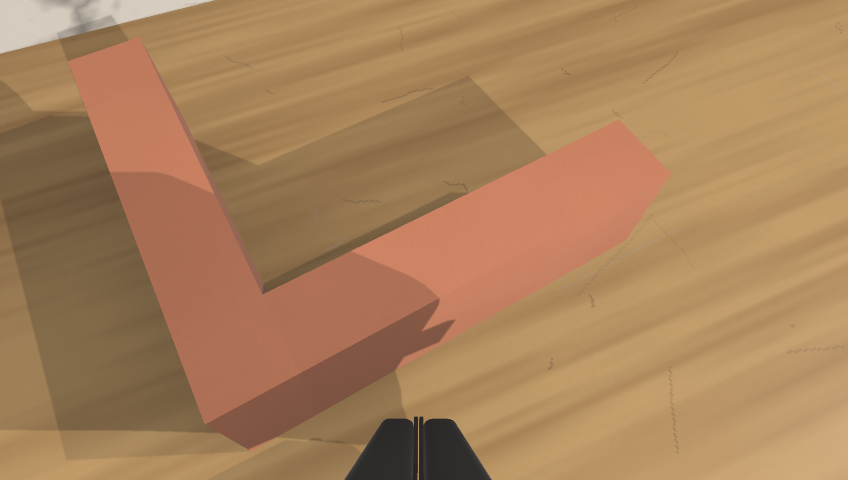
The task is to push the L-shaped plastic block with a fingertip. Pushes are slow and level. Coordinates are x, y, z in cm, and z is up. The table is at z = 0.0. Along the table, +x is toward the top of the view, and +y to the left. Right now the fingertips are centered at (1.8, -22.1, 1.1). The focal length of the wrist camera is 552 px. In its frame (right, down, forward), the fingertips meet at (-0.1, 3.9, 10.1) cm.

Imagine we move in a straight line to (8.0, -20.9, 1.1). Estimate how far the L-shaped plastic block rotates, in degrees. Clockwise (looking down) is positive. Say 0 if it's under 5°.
-23

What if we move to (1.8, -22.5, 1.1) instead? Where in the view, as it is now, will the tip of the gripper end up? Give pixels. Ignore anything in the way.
(438, 452)

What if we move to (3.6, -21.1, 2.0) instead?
(363, 340)

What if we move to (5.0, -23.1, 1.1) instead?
(464, 292)
